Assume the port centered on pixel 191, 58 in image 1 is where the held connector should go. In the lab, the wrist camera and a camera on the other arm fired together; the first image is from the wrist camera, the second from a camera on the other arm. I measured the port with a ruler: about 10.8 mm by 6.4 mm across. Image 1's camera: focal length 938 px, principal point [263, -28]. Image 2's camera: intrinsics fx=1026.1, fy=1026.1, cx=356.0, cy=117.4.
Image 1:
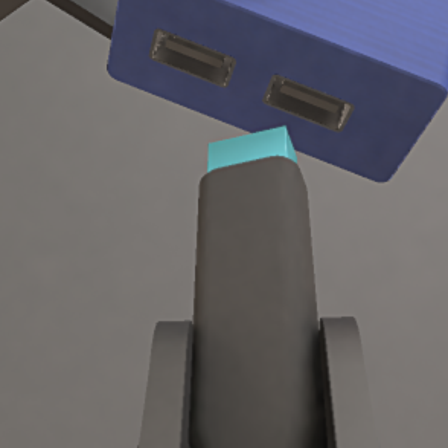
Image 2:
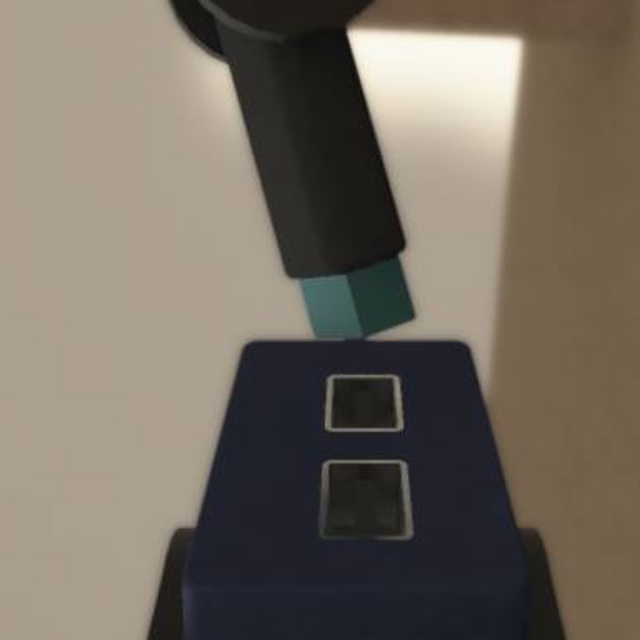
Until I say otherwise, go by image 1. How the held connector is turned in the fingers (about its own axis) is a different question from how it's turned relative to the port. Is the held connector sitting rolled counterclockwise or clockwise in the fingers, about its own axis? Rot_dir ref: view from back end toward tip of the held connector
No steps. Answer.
Counterclockwise
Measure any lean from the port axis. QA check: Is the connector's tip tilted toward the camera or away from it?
The tip is tilted 17° away from the camera.
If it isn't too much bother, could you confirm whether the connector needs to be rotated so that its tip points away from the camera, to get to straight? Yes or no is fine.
No
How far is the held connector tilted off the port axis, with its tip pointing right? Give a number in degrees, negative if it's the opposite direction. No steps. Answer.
-14
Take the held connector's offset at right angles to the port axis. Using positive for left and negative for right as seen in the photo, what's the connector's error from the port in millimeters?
-12 mm
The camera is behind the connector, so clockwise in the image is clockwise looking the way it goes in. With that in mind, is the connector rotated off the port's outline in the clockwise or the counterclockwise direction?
It's rotated off in the counterclockwise direction.
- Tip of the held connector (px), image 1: [252, 149]
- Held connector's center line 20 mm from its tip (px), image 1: [255, 277]
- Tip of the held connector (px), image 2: [364, 329]
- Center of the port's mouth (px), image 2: [365, 497]
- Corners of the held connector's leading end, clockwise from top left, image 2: [313, 339], [365, 320], [418, 319], [363, 340]
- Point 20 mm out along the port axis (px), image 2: [365, 271]
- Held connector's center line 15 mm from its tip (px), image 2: [321, 174]
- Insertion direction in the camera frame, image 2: [0.00, 0.98, 0.20]
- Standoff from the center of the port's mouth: 0.010 m
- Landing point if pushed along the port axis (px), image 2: [364, 426]
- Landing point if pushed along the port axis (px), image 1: [274, 90]
